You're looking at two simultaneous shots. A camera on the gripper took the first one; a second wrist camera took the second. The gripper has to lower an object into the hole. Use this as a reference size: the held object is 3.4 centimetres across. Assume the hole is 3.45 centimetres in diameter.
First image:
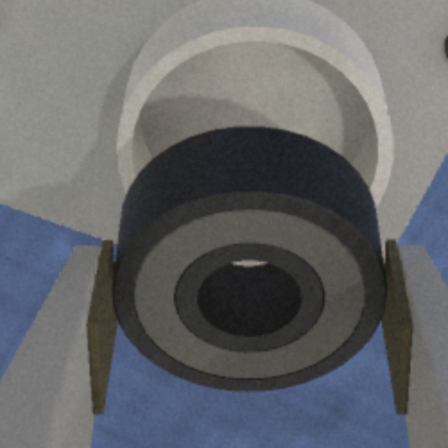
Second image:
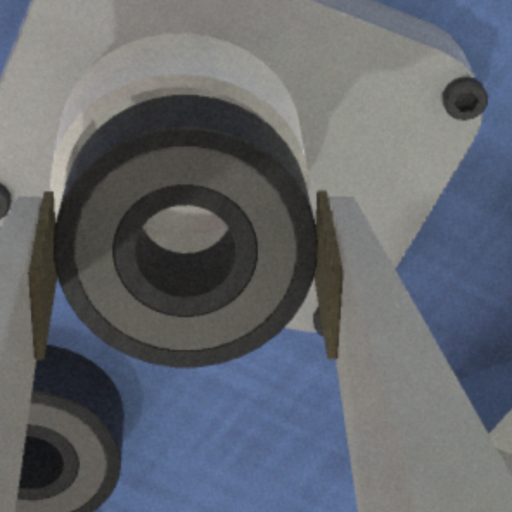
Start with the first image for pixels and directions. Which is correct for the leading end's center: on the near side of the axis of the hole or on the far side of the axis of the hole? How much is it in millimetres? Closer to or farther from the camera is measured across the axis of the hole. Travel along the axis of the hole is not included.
4.4 mm to the far side

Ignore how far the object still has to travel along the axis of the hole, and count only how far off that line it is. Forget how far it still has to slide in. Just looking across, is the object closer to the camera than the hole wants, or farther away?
farther away

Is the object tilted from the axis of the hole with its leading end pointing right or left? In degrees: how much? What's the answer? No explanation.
0 degrees

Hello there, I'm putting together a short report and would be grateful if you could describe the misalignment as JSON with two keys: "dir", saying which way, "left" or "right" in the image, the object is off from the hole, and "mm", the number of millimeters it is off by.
{"dir": "left", "mm": 0.9}

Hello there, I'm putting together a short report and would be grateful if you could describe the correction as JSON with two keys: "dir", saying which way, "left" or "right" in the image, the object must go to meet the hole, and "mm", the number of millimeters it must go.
{"dir": "right", "mm": 0.9}

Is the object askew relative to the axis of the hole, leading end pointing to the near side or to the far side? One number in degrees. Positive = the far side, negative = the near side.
-9

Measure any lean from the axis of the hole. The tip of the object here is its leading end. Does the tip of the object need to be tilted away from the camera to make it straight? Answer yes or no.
yes
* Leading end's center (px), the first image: (248, 229)
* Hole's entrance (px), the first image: (255, 154)
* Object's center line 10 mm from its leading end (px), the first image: (249, 282)
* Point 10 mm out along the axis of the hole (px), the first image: (255, 190)
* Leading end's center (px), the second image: (185, 210)
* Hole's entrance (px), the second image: (179, 189)
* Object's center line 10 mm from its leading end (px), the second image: (185, 241)
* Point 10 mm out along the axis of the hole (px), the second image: (179, 226)
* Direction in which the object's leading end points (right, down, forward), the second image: [0.02, -0.28, 0.96]
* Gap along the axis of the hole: 12.6 mm
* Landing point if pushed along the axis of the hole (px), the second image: (185, 163)
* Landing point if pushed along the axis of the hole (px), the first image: (248, 182)
